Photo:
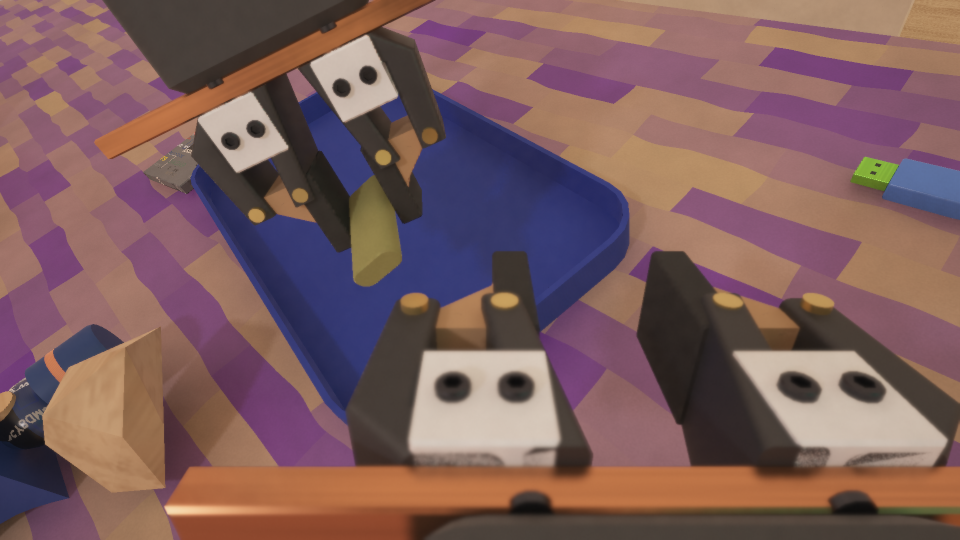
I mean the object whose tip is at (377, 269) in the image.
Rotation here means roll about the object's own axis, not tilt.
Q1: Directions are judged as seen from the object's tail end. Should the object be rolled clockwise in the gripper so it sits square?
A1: no
